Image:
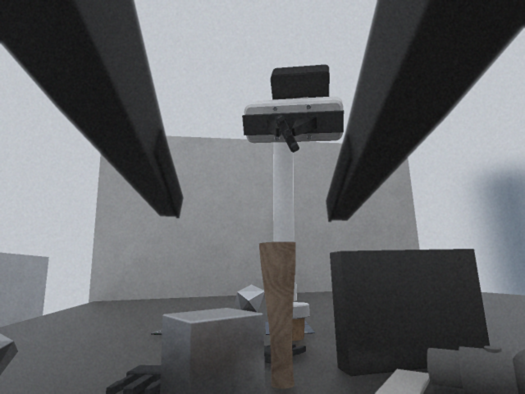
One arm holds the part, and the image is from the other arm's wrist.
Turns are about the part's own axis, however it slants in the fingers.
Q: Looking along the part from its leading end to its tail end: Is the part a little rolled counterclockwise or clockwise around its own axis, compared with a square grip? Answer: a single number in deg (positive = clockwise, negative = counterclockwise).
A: -27
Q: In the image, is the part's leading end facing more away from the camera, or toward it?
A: toward
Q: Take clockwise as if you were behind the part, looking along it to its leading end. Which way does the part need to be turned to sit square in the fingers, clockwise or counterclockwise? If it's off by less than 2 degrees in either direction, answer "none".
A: counterclockwise
